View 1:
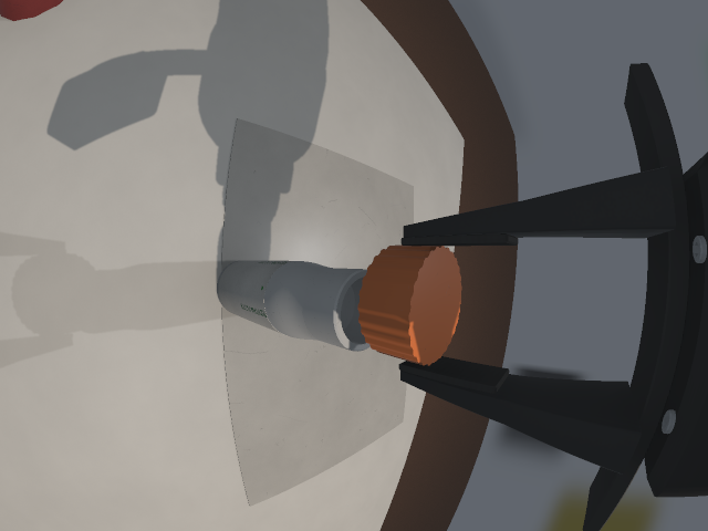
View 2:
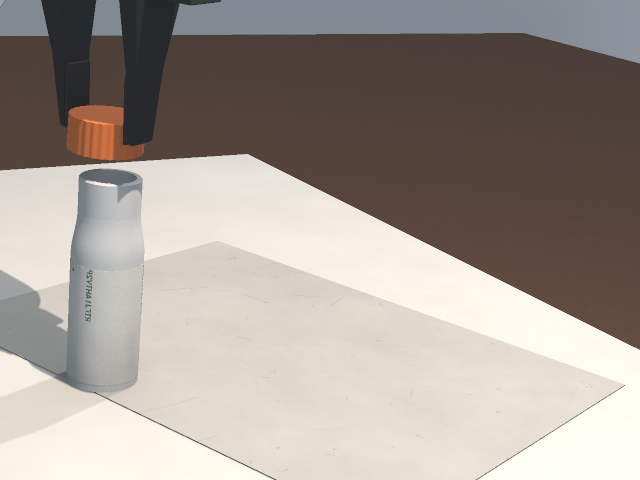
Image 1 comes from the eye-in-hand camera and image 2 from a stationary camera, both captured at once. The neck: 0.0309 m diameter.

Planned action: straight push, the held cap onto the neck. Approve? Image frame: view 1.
Not yet. Shift the held cap 0.0054 m down in the image. Then push it straight on.
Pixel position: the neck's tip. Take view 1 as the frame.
[365, 311]
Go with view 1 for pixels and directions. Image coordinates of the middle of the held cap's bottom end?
[394, 299]
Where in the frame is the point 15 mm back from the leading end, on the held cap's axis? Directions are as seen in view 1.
[433, 305]
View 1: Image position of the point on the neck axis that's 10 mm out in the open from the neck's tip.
[387, 314]
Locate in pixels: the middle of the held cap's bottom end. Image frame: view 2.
[105, 149]
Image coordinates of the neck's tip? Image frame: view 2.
[111, 176]
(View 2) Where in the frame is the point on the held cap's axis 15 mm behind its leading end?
[107, 119]
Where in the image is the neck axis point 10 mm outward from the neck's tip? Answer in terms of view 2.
[111, 156]
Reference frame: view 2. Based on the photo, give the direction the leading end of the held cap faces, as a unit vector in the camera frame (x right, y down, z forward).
[-0.12, 0.94, 0.32]
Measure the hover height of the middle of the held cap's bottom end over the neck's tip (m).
0.0125 m
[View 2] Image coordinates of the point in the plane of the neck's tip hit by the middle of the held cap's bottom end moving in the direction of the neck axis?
[104, 173]
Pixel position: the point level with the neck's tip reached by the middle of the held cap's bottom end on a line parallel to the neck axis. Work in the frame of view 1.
[366, 296]
